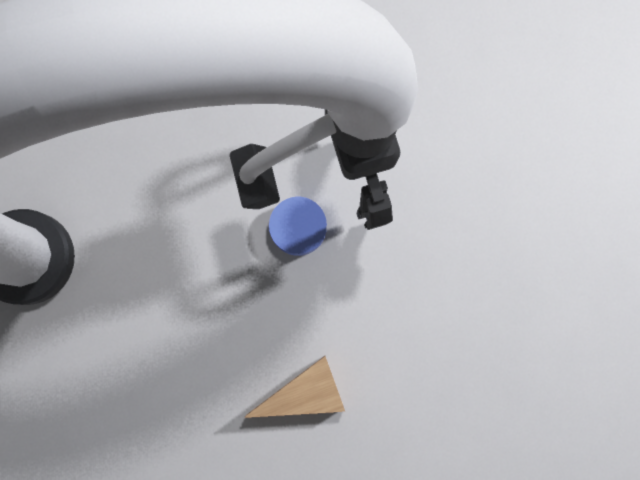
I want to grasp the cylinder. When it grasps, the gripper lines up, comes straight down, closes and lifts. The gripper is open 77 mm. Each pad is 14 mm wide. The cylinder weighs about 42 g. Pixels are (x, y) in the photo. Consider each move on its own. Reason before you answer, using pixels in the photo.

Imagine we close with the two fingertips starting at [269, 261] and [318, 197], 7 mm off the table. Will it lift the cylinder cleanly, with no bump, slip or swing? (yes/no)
Way in: clear.
The fingers overlap it by 13 mm from their tips.
Width at the pads: 53 mm
Once gripped, the pads press on it head-on.
Weight: about 42 g
Center of mass: [298, 226], 2 mm horizontally from the middle of where it's gripped
The pads can hold that.
Answer: yes

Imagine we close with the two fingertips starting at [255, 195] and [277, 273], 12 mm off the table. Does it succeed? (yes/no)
Way in: clear.
The fingers overlap it by 9 mm from their tips.
They meet a corner or a slope.
That's too steep for friction to hold.
Answer: no

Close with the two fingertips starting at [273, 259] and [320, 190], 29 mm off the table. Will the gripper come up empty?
Way in: clear.
Between the pads: nothing. They close 9 mm short of it.
Answer: Yes.

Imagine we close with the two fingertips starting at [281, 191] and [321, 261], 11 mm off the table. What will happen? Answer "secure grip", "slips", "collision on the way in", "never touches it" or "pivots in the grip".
Way in: clear.
The fingers overlap it by 9 mm from their tips.
Width at the pads: 53 mm
Once gripped, the pads press on it head-on.
Weight: about 42 g
Center of mass: [298, 226], 3 mm horizontally from the middle of where it's gripped
The pads can hold that.
Answer: secure grip

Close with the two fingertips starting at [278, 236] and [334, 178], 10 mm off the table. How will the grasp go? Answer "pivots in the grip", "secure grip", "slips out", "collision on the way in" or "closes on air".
Way in: a finger hits the cylinder at [269, 231].
Answer: collision on the way in

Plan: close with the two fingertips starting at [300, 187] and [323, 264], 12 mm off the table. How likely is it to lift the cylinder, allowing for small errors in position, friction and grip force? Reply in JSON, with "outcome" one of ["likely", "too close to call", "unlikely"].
Way in: clear.
The fingers overlap it by 9 mm from their tips.
Width at the pads: 52 mm
Once gripped, the pads press on it about 10° from head-on.
Weight: about 42 g
Center of mass: [298, 226], 13 mm horizontally from the middle of where it's gripped
The pads can hold that.
Answer: {"outcome": "likely"}
